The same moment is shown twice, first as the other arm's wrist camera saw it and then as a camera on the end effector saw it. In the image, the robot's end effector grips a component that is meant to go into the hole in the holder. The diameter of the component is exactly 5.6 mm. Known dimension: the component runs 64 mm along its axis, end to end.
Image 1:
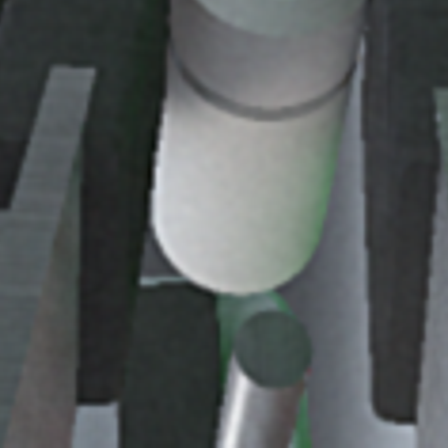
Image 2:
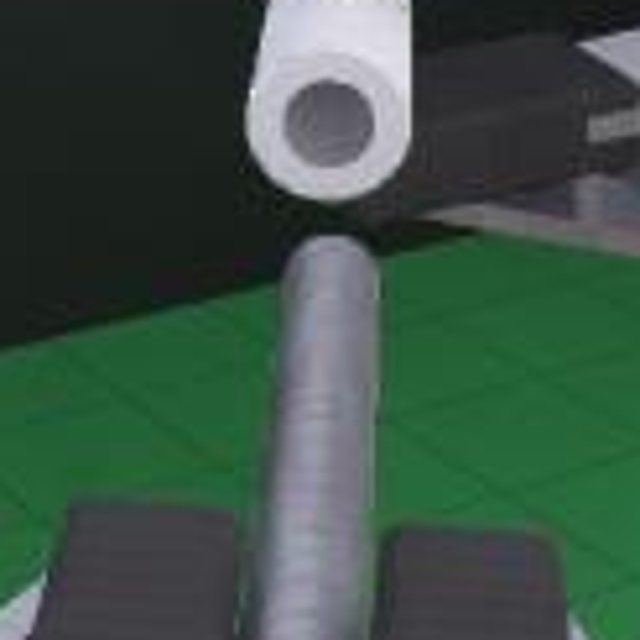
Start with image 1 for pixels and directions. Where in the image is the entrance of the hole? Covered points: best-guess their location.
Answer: [237, 213]
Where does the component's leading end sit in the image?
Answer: [273, 349]
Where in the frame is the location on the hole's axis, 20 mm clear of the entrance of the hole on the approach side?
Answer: [216, 354]
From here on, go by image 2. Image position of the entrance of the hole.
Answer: [328, 124]
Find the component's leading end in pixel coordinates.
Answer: [331, 280]
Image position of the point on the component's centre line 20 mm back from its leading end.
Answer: [320, 428]
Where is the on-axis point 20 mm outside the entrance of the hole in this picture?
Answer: [318, 234]
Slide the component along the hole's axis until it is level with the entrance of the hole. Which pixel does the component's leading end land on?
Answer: [339, 180]
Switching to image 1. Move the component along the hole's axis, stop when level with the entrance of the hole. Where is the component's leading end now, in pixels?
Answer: [297, 225]
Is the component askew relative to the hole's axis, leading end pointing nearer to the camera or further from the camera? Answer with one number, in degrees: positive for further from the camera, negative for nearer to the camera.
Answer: 0
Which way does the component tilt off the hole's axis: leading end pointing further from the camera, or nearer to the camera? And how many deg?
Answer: 0 deg
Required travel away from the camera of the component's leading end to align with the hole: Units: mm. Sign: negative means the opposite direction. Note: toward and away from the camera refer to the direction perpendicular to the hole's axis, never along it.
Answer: 0.1
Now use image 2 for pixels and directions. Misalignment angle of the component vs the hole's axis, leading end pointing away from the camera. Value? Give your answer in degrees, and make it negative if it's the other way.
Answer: 0
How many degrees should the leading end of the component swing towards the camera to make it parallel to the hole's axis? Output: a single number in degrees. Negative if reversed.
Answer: 0
